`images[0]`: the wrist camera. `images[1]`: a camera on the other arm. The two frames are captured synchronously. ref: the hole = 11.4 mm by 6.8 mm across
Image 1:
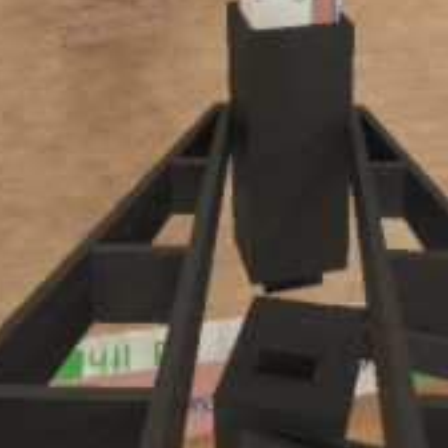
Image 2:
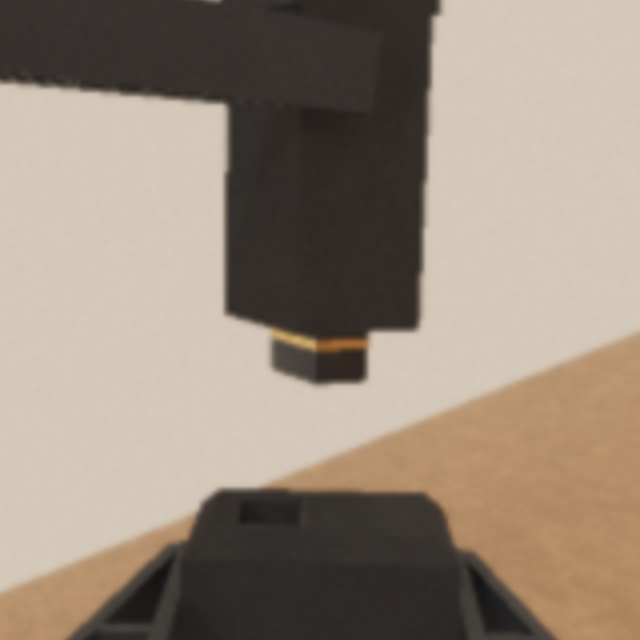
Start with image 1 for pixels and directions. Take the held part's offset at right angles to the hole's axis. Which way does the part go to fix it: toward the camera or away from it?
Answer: Toward the camera, 4.8 mm.
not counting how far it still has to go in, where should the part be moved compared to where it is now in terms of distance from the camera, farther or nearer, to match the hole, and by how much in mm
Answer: nearer, 4.8 mm
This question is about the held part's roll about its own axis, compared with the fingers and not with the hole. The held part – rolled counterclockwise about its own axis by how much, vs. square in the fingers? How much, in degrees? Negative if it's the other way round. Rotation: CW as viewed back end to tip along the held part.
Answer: +16
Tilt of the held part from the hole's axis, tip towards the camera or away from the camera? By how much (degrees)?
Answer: 0 degrees
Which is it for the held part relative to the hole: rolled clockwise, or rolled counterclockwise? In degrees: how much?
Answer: counterclockwise, 28 degrees
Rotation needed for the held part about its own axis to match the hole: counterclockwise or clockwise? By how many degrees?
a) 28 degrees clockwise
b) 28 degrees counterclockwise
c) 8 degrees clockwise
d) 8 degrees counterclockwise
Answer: a
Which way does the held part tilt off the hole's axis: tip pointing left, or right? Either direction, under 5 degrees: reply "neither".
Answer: neither
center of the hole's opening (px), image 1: [285, 362]
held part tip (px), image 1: [289, 279]
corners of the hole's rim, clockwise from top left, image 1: [260, 345], [319, 354], [312, 380], [251, 370]
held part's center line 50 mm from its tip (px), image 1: [288, 30]
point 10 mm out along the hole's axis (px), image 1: [285, 319]
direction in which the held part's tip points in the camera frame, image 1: [0.01, 0.94, 0.35]
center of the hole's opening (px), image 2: [270, 508]
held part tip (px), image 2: [317, 376]
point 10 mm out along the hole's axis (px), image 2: [272, 421]
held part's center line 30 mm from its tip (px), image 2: [325, 92]
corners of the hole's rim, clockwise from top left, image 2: [243, 495], [302, 496], [299, 523], [236, 521]
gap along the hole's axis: 15.0 mm
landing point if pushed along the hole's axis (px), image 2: [314, 509]
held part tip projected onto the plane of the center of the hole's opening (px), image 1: [289, 344]
